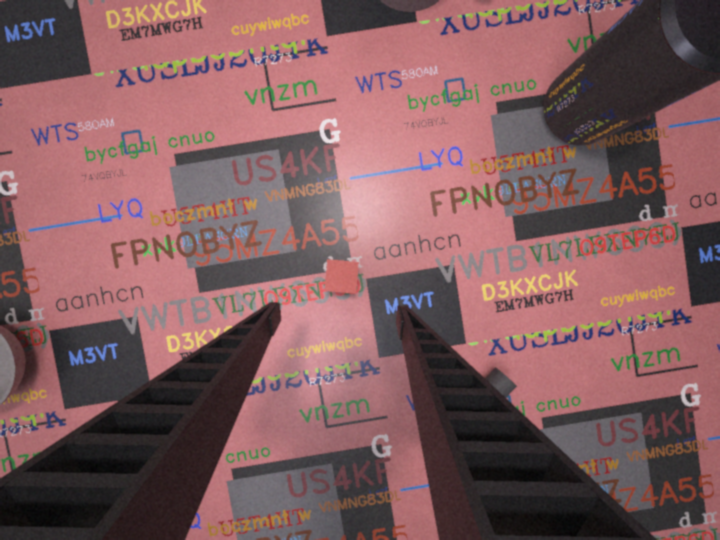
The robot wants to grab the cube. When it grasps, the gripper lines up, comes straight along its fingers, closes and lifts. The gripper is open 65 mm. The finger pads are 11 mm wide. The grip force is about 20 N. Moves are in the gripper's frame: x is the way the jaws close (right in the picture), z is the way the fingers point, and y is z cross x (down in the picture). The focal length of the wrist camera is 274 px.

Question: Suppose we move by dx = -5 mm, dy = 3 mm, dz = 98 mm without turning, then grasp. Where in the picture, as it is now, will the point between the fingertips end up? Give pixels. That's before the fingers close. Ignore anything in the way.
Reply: (341, 259)

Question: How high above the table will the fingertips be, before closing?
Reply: 24 mm

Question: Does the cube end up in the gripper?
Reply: Yes.

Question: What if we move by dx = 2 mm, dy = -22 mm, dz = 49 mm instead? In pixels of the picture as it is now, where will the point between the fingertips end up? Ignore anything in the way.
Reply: (346, 249)

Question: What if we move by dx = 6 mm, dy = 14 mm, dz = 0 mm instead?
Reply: (349, 334)
